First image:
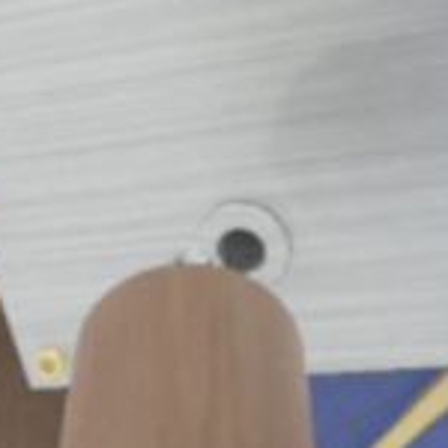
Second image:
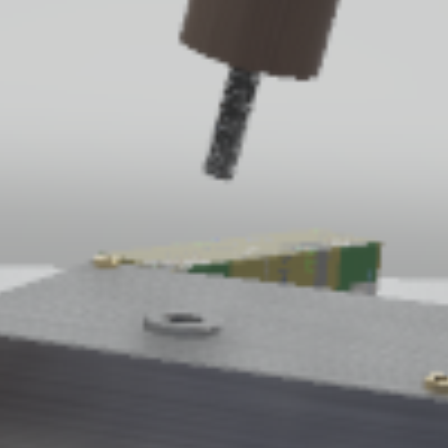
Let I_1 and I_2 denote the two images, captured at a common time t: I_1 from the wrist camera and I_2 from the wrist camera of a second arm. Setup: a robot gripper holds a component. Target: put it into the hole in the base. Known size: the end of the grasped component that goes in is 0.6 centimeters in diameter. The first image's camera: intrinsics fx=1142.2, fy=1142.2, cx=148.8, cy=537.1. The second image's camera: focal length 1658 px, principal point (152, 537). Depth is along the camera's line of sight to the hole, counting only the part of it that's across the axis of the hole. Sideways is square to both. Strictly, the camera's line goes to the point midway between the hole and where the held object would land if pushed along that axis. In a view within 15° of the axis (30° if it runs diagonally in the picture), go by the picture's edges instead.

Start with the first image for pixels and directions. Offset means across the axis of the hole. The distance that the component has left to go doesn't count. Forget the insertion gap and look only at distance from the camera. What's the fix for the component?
Move it away from the camera.
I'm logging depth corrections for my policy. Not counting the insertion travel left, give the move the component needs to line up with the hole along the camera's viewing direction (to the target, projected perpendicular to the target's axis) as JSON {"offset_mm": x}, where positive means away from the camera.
{"offset_mm": 9}
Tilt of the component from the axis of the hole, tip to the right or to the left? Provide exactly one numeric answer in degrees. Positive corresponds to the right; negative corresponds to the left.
-13
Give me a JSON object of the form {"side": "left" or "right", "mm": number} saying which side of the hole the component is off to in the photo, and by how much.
{"side": "left", "mm": 5}
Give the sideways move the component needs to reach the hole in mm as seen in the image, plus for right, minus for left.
+5 mm
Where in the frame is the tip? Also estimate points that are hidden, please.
(191, 266)
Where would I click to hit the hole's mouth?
(240, 252)
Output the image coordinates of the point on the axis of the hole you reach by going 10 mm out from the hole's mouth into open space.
(225, 286)
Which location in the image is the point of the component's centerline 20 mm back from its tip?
(189, 358)
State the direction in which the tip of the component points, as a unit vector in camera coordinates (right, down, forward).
[0.04, -0.68, 0.74]
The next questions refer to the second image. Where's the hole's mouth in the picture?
(183, 318)
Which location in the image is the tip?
(217, 174)
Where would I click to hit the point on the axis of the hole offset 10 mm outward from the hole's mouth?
(186, 262)
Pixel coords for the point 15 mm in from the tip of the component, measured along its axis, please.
(239, 92)
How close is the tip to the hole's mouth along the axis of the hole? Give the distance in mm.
24 mm
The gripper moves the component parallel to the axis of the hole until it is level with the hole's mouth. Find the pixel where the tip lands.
(209, 309)
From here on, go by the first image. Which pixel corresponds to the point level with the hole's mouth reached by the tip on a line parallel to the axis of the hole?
(234, 182)
